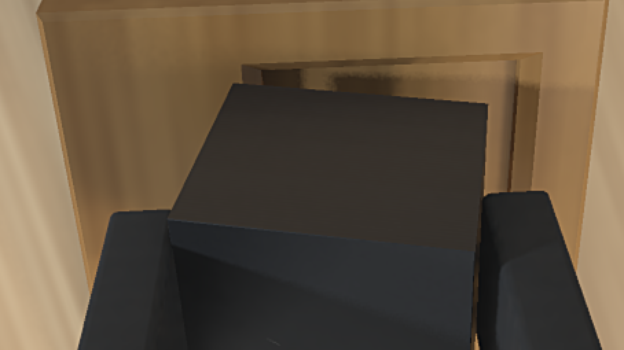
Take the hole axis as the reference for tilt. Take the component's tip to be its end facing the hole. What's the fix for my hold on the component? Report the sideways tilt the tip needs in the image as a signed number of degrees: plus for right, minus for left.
-12.8°

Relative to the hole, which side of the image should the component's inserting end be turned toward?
Left

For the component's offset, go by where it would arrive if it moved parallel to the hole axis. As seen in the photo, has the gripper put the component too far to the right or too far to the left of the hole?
It has put it too far to the left.

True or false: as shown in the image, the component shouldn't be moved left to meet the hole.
True

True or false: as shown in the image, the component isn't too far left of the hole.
False

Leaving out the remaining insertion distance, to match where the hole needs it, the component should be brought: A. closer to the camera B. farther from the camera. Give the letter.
B

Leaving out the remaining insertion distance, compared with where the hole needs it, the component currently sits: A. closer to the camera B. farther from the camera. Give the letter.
A

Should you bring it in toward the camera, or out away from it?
Out away from it
